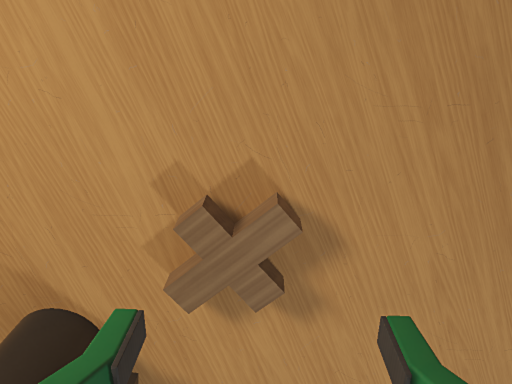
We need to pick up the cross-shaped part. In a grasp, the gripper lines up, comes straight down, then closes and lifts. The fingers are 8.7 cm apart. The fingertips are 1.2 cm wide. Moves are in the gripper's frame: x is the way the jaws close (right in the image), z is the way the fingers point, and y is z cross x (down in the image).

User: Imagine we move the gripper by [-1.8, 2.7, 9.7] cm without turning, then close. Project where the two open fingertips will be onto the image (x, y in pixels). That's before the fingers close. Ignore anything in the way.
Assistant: [164, 254] and [302, 258]

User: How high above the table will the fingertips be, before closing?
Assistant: 0.5 cm

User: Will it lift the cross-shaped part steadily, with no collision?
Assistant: Yes.

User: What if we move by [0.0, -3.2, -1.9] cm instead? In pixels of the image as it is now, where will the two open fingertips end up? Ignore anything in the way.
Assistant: [117, 277] and [408, 284]

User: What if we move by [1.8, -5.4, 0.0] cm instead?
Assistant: [186, 189] and [454, 195]

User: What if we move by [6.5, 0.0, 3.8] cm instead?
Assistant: [309, 271] and [498, 275]

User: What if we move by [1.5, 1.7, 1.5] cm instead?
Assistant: [195, 332] and [400, 337]

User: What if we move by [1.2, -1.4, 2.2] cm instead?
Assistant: [186, 261] and [397, 266]

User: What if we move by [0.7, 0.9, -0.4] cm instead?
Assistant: [162, 351] and [396, 357]

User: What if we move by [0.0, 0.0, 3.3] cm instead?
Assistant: [166, 275] and [358, 279]

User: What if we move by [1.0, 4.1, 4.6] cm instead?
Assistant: [196, 330] and [364, 334]
